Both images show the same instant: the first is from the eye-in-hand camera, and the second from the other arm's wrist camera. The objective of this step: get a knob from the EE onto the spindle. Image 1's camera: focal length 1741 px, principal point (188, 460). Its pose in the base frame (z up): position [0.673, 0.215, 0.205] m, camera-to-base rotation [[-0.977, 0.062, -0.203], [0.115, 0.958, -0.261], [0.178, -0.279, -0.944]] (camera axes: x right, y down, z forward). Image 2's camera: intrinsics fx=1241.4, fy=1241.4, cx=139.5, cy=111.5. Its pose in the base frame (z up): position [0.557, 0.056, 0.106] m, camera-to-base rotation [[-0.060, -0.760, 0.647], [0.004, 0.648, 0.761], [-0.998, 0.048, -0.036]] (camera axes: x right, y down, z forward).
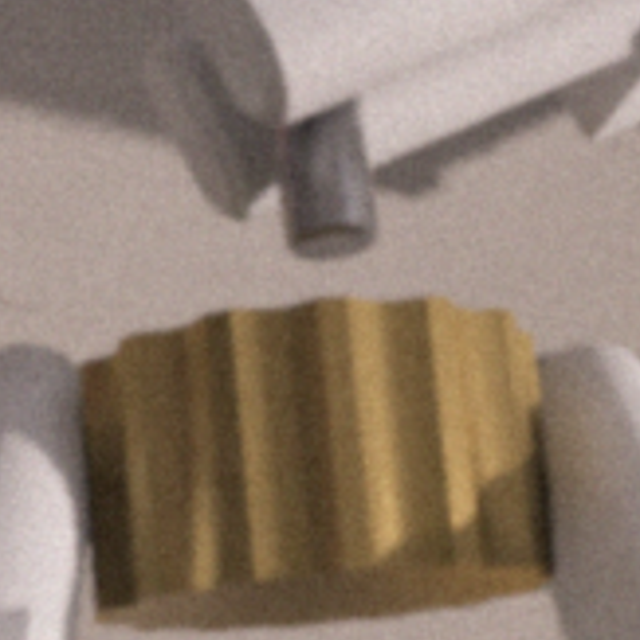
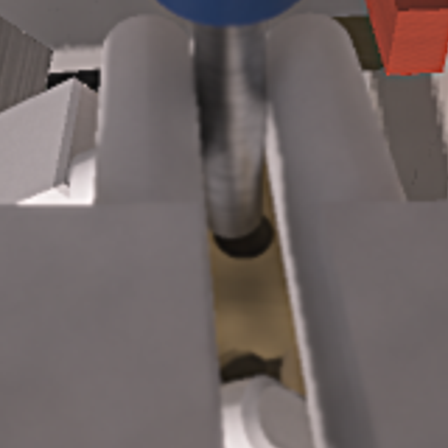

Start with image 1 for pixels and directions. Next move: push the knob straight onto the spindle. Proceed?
Not yet. Shift the knob 3 mm right and 1 mm closer to the camera. Then push it straight on.
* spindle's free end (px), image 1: (332, 247)
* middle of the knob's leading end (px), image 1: (301, 363)
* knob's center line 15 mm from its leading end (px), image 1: (321, 566)
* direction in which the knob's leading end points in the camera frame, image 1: [-0.08, -0.98, 0.20]
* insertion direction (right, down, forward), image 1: [-0.10, -0.97, 0.21]
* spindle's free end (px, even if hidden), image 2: (231, 214)
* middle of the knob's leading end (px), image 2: (243, 233)
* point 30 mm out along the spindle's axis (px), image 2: (233, 349)
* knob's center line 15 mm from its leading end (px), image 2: (244, 298)
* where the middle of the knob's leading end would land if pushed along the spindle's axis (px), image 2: (243, 191)
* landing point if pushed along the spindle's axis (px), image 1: (288, 256)
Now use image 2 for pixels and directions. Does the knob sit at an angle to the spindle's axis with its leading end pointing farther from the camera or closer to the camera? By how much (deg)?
closer, 1°
